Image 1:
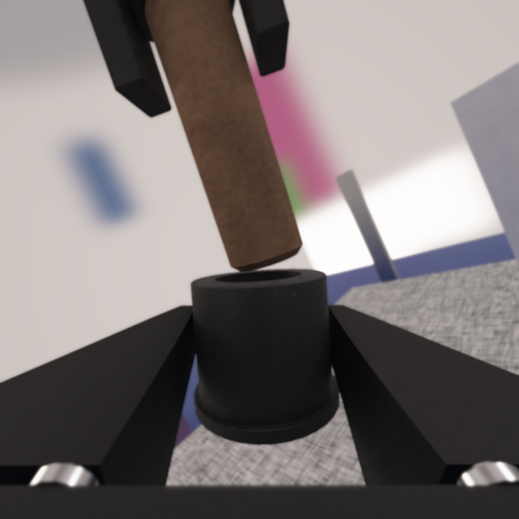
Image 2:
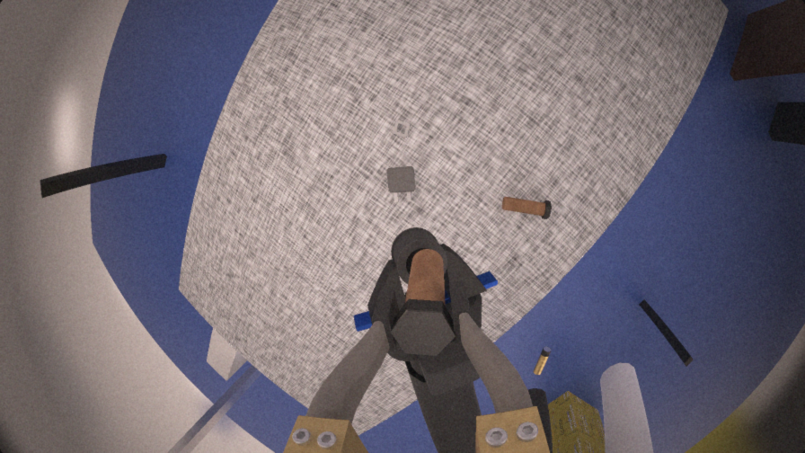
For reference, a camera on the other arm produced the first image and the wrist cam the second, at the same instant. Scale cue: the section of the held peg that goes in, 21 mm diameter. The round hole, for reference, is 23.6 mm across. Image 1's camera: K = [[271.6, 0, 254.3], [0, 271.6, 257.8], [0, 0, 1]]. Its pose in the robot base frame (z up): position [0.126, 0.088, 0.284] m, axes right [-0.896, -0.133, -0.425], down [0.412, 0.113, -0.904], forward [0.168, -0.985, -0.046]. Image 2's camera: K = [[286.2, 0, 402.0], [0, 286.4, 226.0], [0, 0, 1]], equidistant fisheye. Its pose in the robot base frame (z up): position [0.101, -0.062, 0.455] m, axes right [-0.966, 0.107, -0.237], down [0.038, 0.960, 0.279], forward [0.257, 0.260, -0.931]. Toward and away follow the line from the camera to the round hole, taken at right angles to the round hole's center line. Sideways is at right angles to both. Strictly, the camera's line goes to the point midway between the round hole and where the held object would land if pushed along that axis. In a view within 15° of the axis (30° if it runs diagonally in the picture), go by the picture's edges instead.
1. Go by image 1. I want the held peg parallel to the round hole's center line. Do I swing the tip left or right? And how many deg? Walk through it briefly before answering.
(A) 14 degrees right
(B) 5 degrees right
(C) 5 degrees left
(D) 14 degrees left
Tip at (268, 261)
50 mm back along its center line: (209, 79)
If it were straight, that would be at (256, 77)
The difference has a component of 45.6 px left
At about 3.78 px/mm, that's 45.6 / 3.78 = 12.1 mm
Its tail end leans asin(12.1 / 50) = 14° that way, so its tip points right
=> D

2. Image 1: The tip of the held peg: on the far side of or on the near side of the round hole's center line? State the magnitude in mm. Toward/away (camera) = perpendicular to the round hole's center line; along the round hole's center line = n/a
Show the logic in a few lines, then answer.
Image 1: tip at (268, 261), round hole at (258, 275)
Image 2: tip at (427, 262), round hole at (422, 264)
Let g be the gap along the axis, d the offset away from image 1's camera, and s the offset to the right in image 1
s ≈ 3.2 mm
In image 1 it looks 3.8 mm out along the axis: 0.99 g + 0.11 d = 3.8
In image 2 it looks 0.3 mm out along the axis: 0.37 g - 0.89 d + 0.26 s = 0.3
Solving: g = 3.6 mm, d = 2.1 mm
=> 2.1 mm to the far side

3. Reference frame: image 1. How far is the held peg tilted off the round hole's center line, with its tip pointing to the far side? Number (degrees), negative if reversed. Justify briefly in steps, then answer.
If it were straight, the held peg would be seen about 86° from end-on
It's seen about 82° from end-on
Its tail end leans 86 - 82 = 4° to the near side, so its tip points to the far side
=> 4
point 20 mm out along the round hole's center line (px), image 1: (252, 201)
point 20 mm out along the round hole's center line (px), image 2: (428, 274)
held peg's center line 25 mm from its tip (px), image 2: (426, 279)
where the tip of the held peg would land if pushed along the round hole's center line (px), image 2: (426, 260)
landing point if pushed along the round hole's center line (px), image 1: (269, 274)

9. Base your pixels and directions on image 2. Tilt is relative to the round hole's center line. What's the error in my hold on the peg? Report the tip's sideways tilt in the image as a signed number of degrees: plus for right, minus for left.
15°

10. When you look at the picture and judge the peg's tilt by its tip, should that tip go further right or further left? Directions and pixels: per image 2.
The tip should go further left.
